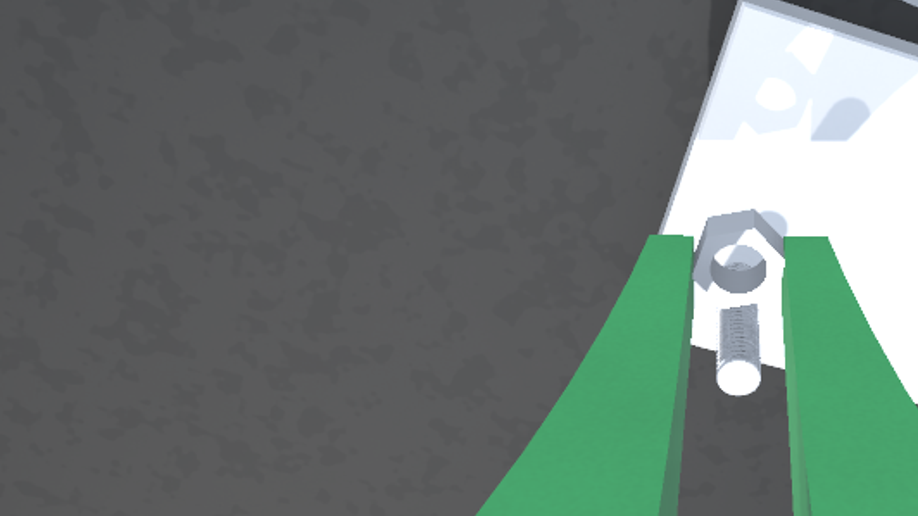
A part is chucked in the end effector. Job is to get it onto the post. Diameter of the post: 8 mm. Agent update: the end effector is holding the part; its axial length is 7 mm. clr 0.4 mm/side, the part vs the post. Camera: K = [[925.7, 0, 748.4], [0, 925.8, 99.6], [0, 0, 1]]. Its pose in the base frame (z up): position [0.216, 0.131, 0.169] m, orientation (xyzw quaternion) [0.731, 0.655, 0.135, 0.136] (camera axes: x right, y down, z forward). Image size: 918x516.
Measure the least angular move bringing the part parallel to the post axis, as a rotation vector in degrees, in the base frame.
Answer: [-1, 1, 0]
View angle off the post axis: 39 degrees
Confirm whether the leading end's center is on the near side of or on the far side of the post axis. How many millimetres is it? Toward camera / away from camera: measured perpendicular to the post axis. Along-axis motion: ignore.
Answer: 26.0 mm to the near side
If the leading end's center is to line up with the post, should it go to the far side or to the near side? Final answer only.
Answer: Far side
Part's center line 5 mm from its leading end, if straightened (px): [739, 263]
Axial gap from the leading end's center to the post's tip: 0.3 mm
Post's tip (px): [738, 378]
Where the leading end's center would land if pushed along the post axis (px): [738, 245]
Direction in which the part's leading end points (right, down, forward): [0.00, -0.36, 0.93]
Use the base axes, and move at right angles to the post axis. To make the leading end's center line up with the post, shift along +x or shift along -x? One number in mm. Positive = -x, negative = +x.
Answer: -25.9
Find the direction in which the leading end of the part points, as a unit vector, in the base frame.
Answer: [0.02, 0.01, -1.00]
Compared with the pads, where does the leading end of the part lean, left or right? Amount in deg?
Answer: 0 degrees
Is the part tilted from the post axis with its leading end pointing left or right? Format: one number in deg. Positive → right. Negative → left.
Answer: 1
